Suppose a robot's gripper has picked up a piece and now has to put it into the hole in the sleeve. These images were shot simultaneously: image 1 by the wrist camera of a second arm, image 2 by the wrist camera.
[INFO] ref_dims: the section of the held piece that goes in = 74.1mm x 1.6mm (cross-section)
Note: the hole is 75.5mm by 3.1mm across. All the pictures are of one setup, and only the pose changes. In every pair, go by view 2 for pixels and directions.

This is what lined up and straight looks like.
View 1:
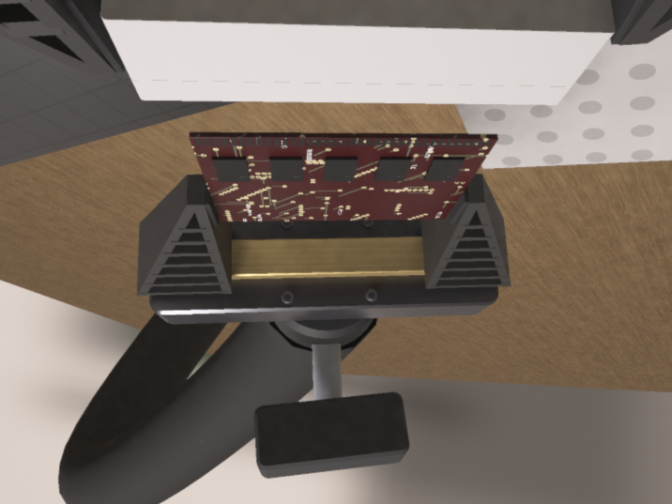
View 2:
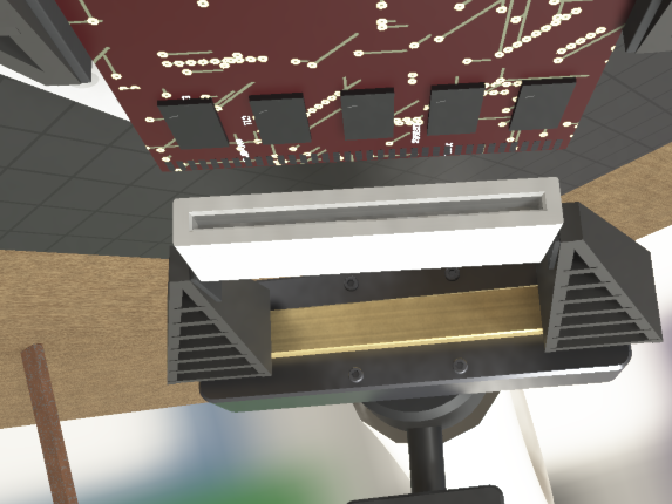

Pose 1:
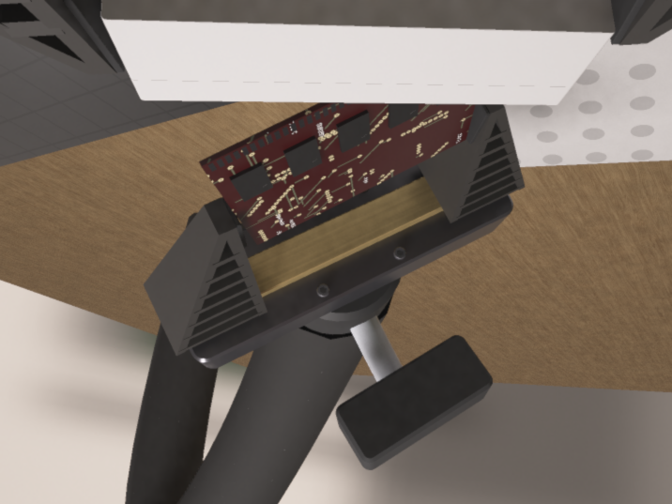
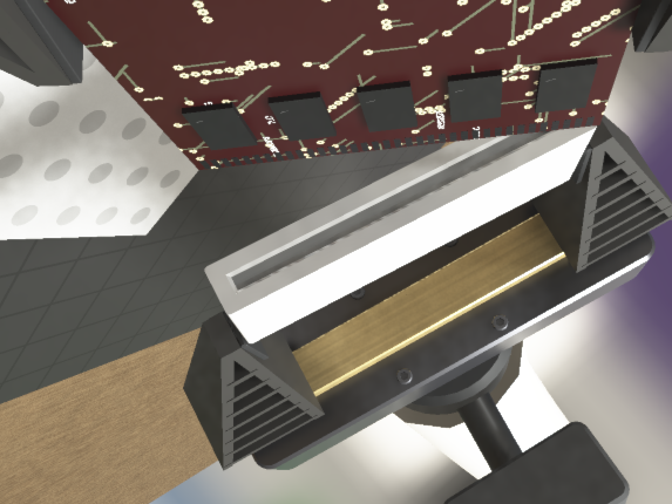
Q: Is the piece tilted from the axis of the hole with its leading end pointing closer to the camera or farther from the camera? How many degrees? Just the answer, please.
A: Farther, 4°
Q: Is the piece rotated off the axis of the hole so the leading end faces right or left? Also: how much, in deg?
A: Right, 7°
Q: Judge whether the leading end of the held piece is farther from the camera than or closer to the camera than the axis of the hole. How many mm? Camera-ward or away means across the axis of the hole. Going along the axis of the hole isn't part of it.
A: Farther, 4 mm
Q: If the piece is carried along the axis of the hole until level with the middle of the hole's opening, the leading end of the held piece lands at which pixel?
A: (392, 176)
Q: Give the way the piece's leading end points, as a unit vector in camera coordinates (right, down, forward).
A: [0.12, 0.16, 0.98]
